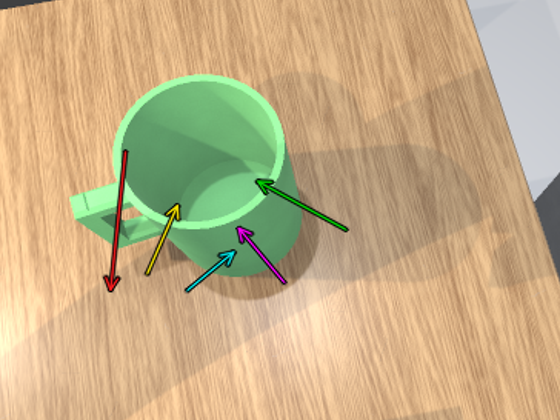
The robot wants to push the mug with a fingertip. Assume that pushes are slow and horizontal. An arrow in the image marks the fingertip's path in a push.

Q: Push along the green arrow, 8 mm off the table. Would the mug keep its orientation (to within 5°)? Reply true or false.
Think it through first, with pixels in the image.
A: The push goes from (346, 229) to (258, 181).
In the image, it goes mostly left.
The center of mass is at (214, 195). Projected to the push's height, it's at (225, 213).
The push's line passes above the center of mass.
Pushing left, above the center of mass, turns it counterclockwise.
Answer: false
